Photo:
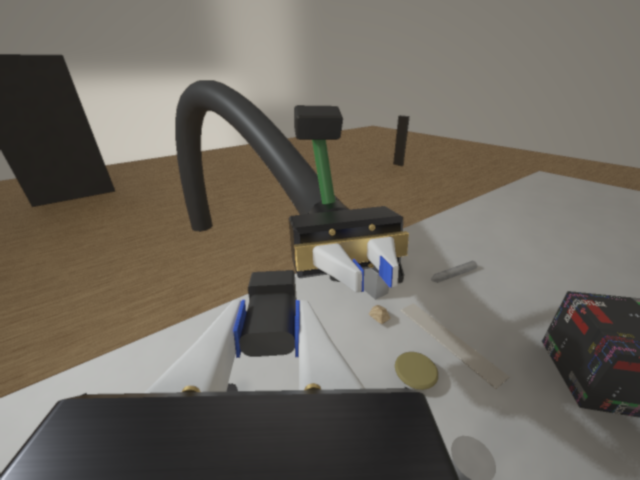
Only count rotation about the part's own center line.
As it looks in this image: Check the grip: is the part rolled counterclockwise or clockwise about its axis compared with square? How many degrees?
Counterclockwise, 4°

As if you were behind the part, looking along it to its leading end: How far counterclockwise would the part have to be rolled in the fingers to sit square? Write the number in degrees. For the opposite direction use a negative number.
-4

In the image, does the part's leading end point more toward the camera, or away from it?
Away

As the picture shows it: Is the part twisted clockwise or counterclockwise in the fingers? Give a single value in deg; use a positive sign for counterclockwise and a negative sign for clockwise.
+4
